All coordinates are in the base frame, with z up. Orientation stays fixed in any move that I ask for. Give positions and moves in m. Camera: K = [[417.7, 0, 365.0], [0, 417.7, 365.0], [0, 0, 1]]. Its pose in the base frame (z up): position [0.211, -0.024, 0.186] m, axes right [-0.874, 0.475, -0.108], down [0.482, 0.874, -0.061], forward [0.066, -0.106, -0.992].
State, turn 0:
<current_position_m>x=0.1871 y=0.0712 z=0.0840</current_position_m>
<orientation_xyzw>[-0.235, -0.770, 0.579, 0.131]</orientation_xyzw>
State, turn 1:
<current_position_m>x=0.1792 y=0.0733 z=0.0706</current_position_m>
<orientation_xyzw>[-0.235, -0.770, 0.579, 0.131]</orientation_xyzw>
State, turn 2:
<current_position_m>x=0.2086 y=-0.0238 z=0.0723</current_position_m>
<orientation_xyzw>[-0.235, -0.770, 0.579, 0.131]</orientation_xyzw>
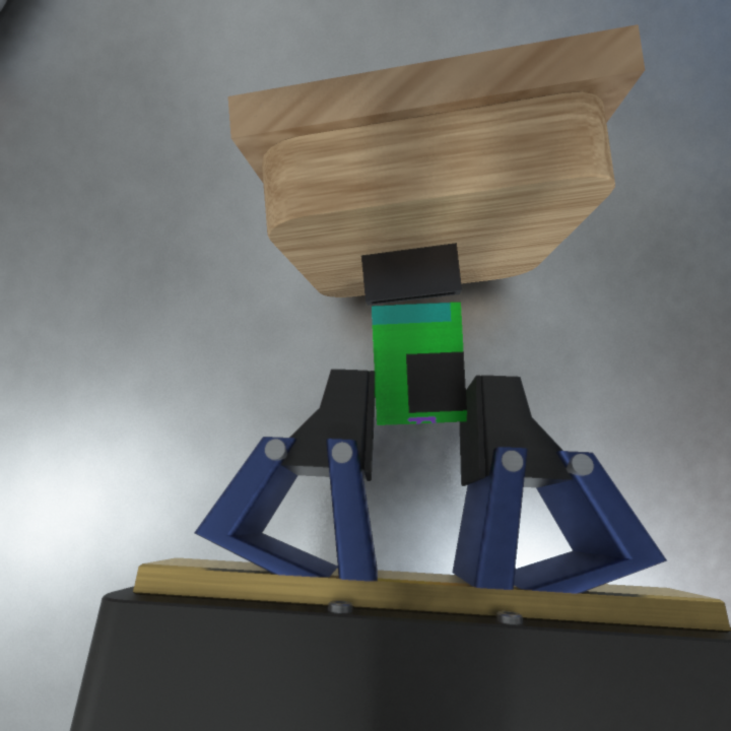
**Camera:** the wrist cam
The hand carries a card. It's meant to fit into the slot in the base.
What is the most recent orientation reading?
[-0.235, -0.770, 0.579, 0.131]

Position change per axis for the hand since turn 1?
x=0.0294 y=-0.0971 z=0.0017

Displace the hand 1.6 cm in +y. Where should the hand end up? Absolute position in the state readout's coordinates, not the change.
x=0.2086 y=-0.0078 z=0.0723
